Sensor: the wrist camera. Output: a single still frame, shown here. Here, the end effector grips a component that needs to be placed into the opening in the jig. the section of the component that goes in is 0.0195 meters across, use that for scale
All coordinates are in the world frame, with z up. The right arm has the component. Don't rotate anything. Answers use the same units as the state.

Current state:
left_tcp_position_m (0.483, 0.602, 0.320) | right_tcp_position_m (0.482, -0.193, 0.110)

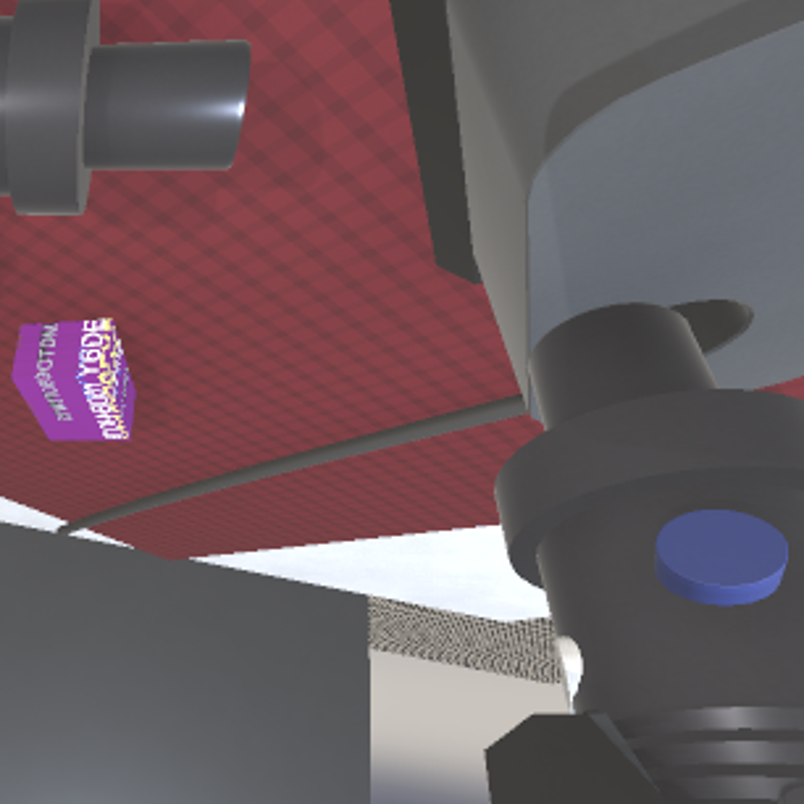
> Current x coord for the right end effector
0.482
